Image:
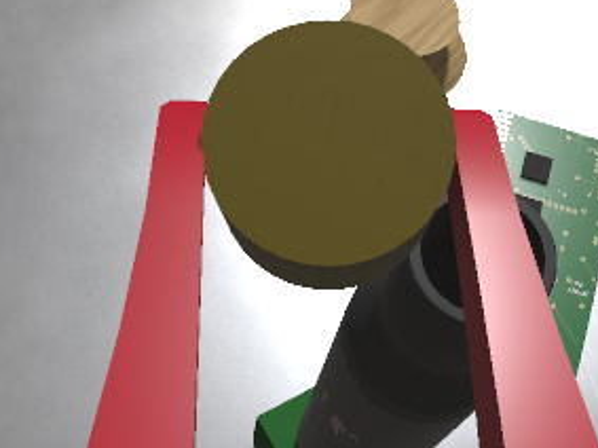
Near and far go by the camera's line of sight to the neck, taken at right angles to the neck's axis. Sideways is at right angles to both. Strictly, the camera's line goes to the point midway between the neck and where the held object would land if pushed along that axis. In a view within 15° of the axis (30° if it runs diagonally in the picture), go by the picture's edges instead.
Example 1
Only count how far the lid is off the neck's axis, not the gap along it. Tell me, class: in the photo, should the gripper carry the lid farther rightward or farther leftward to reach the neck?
It should carry it farther rightward.
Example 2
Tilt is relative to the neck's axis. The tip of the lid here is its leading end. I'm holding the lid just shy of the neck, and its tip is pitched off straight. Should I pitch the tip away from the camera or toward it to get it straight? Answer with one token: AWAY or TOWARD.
TOWARD
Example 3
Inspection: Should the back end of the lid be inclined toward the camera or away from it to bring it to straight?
The back end should be inclined 14° away from the camera.
